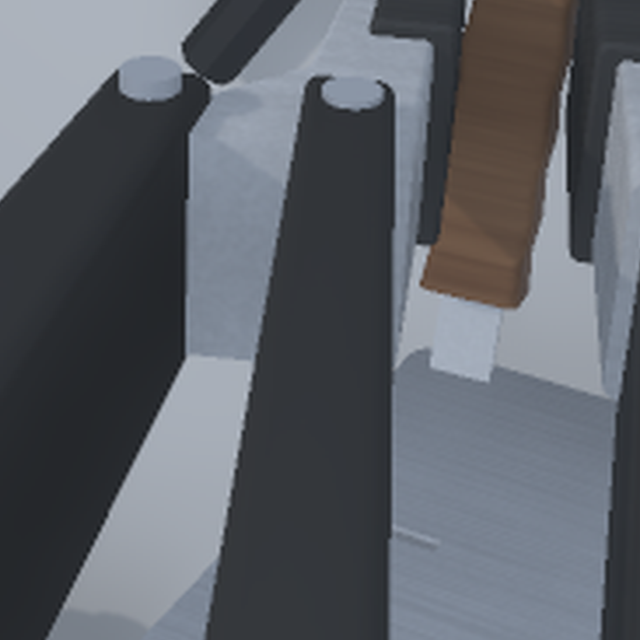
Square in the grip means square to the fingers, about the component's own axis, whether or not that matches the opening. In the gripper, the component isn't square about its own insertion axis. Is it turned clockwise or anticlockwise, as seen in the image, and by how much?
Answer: clockwise, 12°

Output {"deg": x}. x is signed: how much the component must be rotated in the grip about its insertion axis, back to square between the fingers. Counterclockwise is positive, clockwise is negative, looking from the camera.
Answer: {"deg": 12}

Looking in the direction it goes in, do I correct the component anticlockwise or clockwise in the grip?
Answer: anticlockwise

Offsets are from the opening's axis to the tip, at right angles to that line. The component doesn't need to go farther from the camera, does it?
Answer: No, it doesn't.

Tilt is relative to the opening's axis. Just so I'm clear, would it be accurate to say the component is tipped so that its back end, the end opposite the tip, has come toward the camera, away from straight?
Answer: No

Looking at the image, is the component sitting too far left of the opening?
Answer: No

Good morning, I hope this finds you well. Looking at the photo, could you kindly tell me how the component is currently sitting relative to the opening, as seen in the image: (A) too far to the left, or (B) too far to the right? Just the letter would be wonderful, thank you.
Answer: B

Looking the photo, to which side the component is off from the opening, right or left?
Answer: Right
